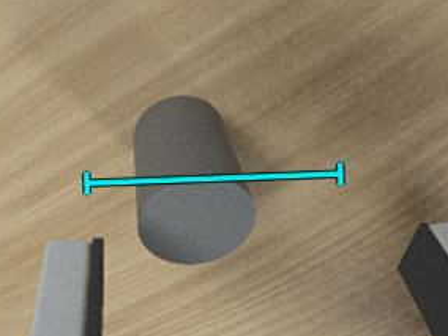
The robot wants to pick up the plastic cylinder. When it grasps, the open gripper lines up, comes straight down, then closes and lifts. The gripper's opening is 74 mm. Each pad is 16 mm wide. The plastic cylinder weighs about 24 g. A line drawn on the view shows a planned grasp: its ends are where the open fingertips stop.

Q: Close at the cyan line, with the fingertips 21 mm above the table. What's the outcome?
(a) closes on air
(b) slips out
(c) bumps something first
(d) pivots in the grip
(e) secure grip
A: e
